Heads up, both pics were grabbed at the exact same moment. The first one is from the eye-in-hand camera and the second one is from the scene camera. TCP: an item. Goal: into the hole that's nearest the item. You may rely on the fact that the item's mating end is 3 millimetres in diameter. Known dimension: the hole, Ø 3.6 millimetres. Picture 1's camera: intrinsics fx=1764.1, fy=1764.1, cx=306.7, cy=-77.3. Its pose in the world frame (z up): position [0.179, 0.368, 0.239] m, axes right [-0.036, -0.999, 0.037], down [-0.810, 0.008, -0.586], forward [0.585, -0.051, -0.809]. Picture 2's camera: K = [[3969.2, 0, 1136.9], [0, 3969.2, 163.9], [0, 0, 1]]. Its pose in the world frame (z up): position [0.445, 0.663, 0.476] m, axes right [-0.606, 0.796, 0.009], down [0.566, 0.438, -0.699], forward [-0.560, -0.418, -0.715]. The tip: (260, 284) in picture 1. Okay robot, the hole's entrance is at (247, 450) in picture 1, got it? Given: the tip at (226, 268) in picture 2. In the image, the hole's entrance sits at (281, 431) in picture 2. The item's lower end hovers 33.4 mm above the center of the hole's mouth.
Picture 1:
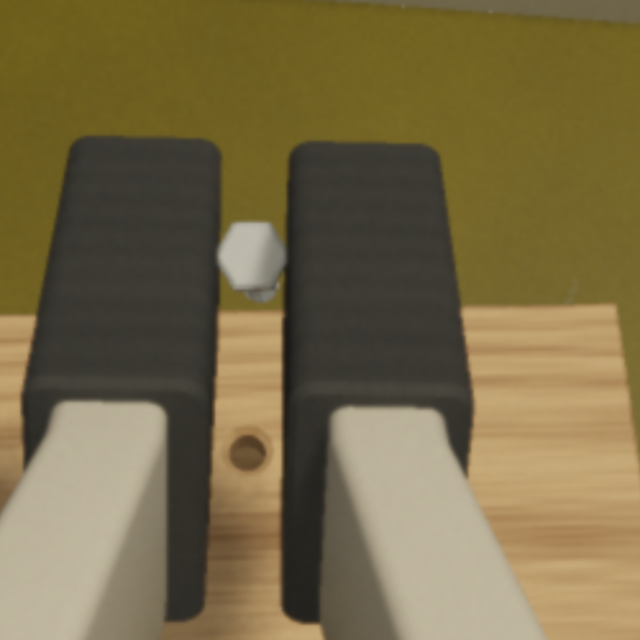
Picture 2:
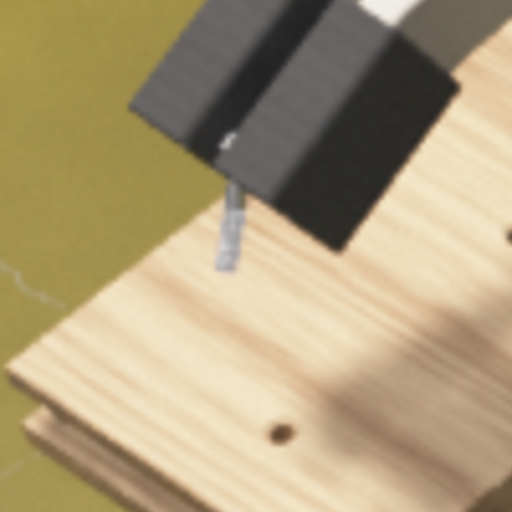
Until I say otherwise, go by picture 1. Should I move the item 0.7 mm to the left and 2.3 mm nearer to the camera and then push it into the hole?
Not yet. Swing the item's upper end 2 deg to the right and 18 deg further from the camera, pivoting on its tip. Then make that move, and guide it straight in.
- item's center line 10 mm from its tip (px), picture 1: (256, 270)
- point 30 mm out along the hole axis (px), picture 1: (250, 326)
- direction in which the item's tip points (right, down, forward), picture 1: [0.01, 0.30, 0.95]
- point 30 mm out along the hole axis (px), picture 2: (247, 279)
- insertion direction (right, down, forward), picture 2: [-0.01, 0.70, 0.72]
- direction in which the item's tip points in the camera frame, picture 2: [-0.24, 0.82, 0.53]
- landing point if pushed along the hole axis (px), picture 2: (265, 438)
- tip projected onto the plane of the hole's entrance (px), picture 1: (254, 428)

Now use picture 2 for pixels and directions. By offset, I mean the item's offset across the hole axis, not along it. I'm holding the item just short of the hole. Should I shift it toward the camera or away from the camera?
I should shift it away from the camera.
